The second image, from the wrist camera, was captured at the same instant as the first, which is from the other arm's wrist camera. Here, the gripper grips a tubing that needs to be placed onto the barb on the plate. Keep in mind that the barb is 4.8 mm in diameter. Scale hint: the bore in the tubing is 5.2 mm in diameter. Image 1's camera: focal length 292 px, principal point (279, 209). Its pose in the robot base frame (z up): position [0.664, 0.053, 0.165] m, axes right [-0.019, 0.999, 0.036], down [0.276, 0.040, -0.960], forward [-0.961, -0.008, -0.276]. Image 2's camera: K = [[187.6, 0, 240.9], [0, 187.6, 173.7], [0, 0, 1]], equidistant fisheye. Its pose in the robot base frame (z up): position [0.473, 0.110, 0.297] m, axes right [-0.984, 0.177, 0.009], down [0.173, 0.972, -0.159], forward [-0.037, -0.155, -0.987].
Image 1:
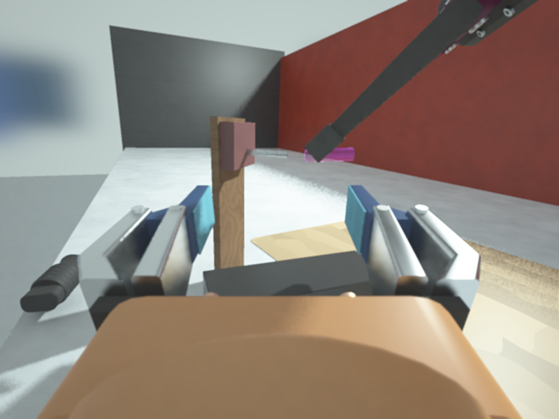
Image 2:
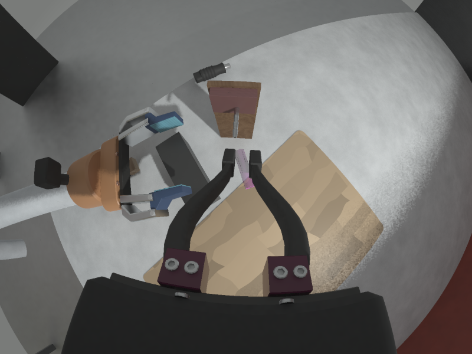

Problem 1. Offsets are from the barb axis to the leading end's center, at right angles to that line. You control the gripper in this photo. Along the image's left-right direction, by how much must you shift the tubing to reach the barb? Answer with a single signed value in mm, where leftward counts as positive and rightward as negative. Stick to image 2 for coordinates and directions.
+4.0 mm

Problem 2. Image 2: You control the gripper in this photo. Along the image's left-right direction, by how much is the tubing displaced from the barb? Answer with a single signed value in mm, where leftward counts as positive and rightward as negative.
-4.0 mm

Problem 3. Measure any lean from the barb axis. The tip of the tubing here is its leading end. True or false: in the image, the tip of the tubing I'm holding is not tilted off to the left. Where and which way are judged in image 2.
False

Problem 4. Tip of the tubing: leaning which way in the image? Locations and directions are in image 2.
Left

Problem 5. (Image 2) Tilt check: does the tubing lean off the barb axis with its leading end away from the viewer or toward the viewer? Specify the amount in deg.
3° away

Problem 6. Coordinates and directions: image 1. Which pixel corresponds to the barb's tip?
(287, 154)

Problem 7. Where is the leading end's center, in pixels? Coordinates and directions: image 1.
(306, 155)

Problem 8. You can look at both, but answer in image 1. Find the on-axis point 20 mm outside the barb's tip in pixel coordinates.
(317, 156)

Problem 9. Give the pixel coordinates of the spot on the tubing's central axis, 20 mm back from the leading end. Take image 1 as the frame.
(335, 154)

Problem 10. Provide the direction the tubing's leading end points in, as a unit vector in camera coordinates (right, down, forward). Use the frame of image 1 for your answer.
[-0.99, 0.03, -0.11]

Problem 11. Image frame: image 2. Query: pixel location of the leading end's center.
(238, 151)

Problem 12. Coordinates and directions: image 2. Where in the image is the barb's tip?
(234, 137)

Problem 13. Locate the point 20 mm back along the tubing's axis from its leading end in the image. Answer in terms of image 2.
(246, 173)

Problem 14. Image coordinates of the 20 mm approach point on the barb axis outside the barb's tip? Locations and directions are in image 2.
(233, 160)

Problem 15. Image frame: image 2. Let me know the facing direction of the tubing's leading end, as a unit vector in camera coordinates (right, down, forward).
[-0.30, -0.93, 0.19]

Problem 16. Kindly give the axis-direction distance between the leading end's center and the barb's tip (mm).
11.8

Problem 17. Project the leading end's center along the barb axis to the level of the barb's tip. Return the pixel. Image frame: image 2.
(239, 137)

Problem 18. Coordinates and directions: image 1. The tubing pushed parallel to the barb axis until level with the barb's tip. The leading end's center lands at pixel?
(288, 154)
